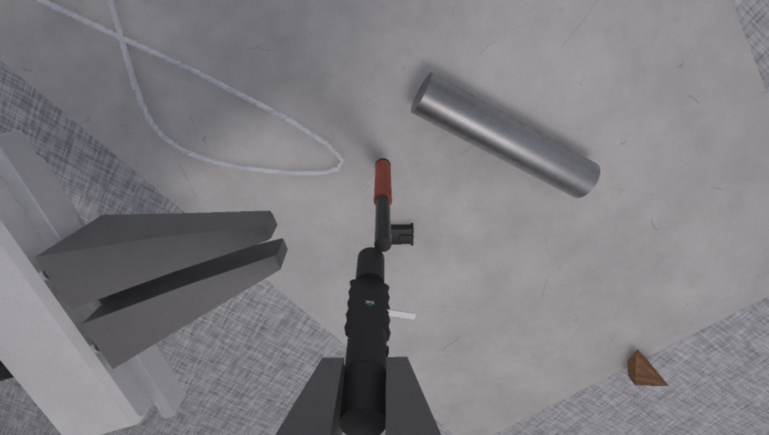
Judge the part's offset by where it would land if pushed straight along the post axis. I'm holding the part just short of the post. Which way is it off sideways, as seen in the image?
Left.
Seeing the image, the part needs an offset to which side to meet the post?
The right
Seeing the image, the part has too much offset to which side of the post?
The left
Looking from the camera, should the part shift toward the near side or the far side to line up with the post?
Near side
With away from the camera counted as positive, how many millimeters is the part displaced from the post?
6.4 mm
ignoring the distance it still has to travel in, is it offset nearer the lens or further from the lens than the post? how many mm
further from the lens, 6.4 mm
